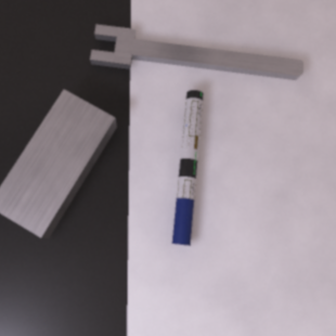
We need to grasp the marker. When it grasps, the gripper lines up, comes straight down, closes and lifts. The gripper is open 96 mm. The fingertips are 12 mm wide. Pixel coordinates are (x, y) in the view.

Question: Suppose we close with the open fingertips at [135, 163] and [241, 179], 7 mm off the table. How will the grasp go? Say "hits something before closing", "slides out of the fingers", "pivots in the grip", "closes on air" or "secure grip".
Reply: secure grip
